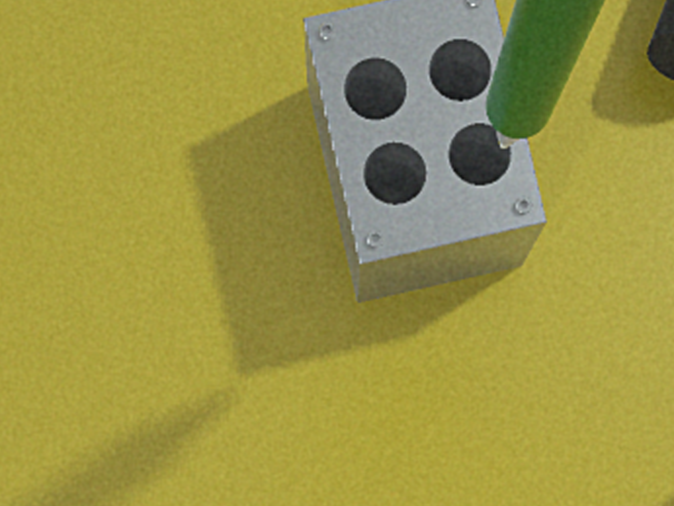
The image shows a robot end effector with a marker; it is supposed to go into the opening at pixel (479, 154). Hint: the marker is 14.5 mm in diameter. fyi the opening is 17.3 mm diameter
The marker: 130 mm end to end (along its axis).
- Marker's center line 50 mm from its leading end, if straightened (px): (544, 34)
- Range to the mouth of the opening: 30.9 cm

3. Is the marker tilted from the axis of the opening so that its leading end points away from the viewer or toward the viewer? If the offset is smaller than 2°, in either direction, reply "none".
Away

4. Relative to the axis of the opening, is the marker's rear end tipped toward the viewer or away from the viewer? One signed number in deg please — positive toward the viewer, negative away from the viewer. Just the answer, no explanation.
4
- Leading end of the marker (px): (503, 145)
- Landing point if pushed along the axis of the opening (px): (483, 200)
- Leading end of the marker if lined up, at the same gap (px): (499, 93)
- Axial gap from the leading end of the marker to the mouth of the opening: 35.0 mm

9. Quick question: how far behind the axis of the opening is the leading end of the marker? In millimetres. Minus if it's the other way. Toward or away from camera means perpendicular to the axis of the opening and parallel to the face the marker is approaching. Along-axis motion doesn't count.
-11.8

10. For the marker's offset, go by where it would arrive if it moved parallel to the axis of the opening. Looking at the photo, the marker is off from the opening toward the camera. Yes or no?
Yes
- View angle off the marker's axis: 21°
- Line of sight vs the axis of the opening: 24°

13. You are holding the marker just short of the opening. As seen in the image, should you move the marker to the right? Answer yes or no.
No

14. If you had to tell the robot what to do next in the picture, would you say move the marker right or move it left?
I'd say move it left.
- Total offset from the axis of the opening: 12.8 mm
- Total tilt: 4°
